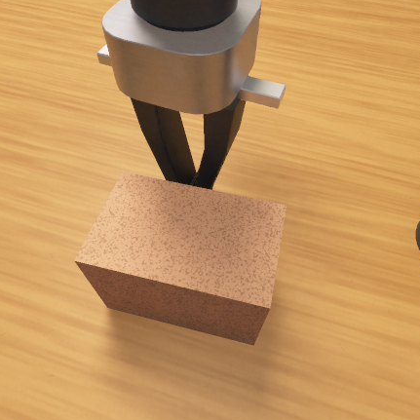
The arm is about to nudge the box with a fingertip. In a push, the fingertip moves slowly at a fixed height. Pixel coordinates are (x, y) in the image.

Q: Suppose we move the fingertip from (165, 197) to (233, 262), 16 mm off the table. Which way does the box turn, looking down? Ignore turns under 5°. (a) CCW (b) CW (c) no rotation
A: b
